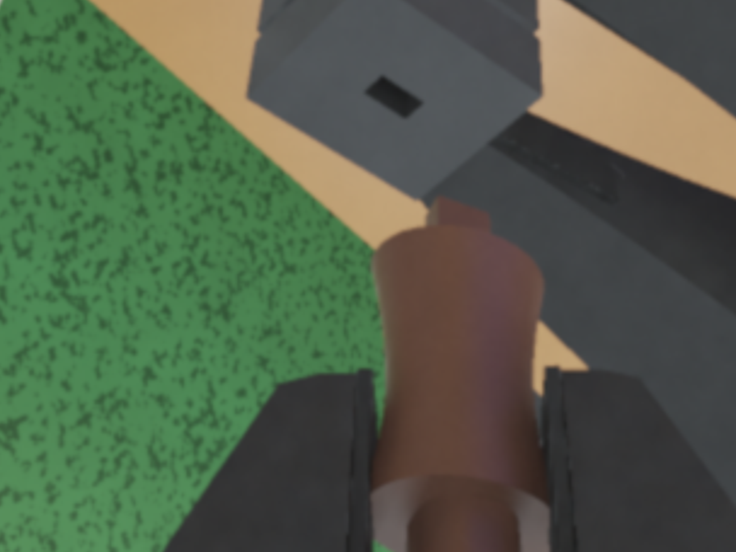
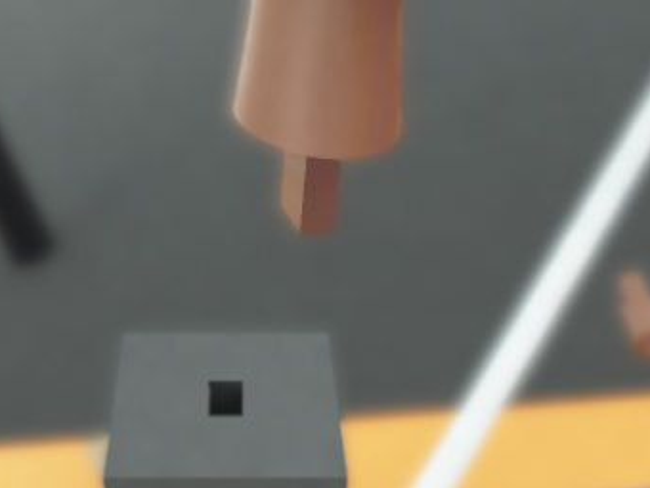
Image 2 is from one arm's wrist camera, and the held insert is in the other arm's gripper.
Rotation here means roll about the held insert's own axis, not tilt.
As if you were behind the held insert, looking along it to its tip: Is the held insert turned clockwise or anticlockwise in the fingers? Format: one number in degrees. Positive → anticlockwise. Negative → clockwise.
-27
